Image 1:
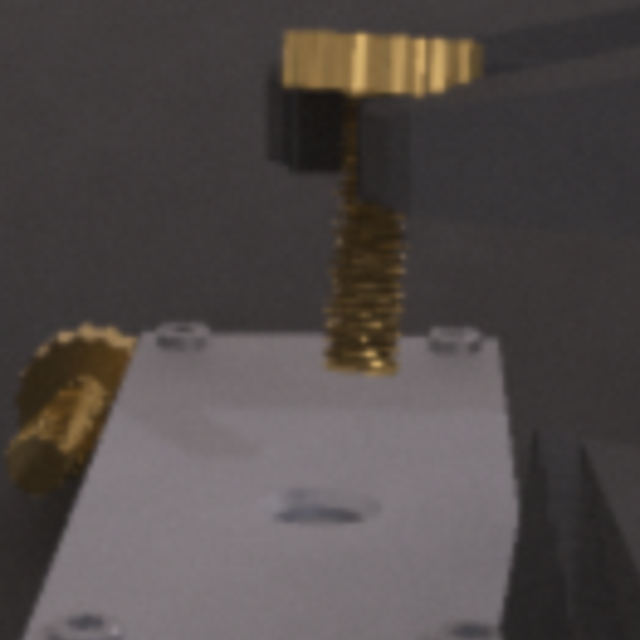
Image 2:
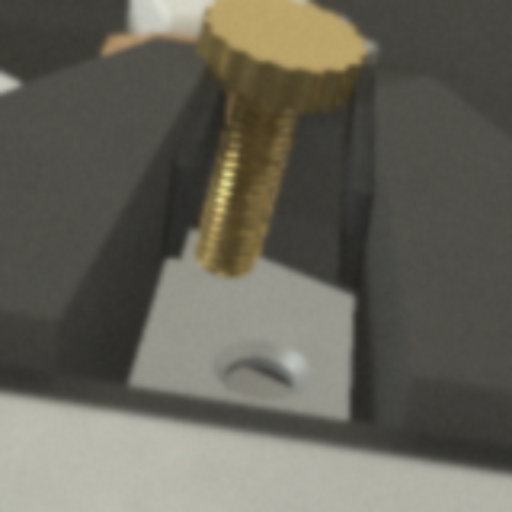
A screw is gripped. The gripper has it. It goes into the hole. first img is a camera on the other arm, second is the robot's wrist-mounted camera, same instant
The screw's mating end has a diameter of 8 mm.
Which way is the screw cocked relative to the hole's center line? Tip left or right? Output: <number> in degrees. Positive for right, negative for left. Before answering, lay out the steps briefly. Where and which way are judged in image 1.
Tip at [360, 370]
30 mm back along its center line: [381, 63]
If it were straight, that would be at [362, 65]
The difference has a component of 19.6 px right
At about 10.4 px/mm, that's 19.6 / 10.4 = 1.9 mm
Its tail end leans asin(1.9 / 30) = 4° that way, so its tip points left
So: -4

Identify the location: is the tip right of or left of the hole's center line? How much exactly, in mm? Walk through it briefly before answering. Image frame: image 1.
Tip at [360, 370], hole at [318, 506]
Gap along the axis ≈ 15.3 mm
Pushed straight in, it lands at [359, 522]
Its miss has a component of 40.6 px right
Scale that way ≈ 10.11 px/mm
Offset = 40.6 / 10.11 = 4.0 mm
So: right, 4.0 mm

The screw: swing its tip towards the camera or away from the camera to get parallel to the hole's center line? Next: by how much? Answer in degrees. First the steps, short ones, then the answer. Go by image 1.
If it were straight, the screw would be seen about 76° from end-on
It's seen about 85° from end-on
Its tail end leans 85 - 76 = 9° away from the camera, so its tip points towards the camera
So: away, 9 degrees

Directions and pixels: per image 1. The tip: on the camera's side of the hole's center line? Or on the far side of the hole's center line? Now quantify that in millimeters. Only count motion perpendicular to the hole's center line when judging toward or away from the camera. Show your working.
Image 1: tip at [360, 370], hole at [318, 506]
Image 2: tip at [224, 259], hole at [261, 368]
Let g be the gap along the axis, d the offset away from image 1's camera, and s the offset to the right in image 1
s ≈ 4.0 mm
In image 1 it looks 13.1 mm out along the axis: 0.96 g + 0.29 d = 13.1
In image 2 it looks -6.6 mm across the axis (right is positive): 0.91 d - 0.42 s = -6.6
Solving: g = 15.3 mm, d = -5.4 mm
So: camera's side, 5.4 mm

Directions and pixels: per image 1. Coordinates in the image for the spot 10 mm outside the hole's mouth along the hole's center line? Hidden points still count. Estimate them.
[319, 409]

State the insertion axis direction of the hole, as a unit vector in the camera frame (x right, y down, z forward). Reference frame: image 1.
[0.00, 0.99, 0.16]

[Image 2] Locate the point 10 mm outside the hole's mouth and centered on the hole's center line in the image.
[272, 299]

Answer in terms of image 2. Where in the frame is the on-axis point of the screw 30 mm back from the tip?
[281, 48]

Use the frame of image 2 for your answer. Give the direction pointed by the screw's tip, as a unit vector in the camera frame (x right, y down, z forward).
[-0.24, 0.90, 0.35]

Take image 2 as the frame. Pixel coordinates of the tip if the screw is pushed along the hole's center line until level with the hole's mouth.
[210, 367]

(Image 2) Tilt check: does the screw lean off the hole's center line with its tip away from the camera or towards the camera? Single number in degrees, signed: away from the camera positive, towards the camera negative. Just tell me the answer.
7

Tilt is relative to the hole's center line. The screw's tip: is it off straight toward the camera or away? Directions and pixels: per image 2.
Away, by 7°.

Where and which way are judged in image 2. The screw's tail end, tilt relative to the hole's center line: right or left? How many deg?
right, 6 degrees

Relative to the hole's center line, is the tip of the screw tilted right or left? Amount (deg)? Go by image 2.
left, 6 degrees
